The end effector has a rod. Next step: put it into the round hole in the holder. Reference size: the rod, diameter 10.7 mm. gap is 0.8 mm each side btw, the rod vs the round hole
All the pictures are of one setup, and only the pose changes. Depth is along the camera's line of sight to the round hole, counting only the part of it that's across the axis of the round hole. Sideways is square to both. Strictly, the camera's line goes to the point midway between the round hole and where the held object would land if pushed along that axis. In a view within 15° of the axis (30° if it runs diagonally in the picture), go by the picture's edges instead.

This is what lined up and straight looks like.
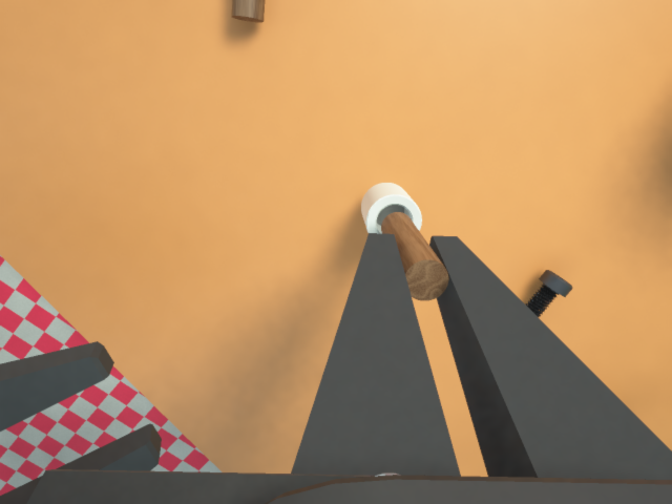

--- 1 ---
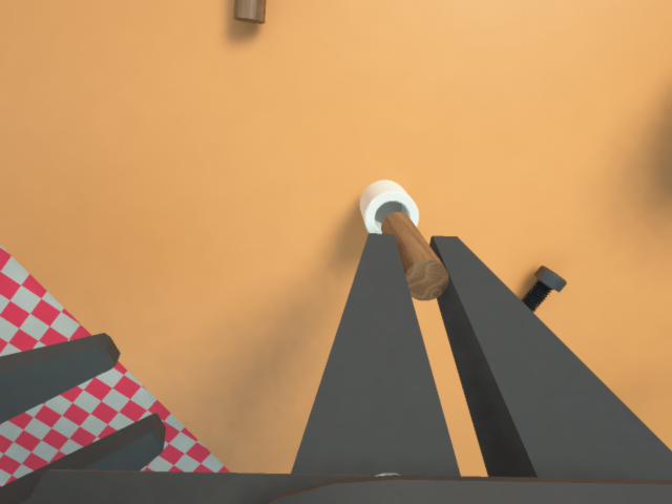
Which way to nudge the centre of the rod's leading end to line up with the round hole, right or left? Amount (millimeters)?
0 mm
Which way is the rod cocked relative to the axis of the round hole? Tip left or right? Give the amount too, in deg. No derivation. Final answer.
0°
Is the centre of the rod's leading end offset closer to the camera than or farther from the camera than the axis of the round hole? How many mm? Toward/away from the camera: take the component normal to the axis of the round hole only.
0 mm
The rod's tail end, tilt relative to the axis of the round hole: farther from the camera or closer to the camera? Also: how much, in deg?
0°
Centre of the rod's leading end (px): (396, 227)
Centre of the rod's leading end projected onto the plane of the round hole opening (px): (392, 219)
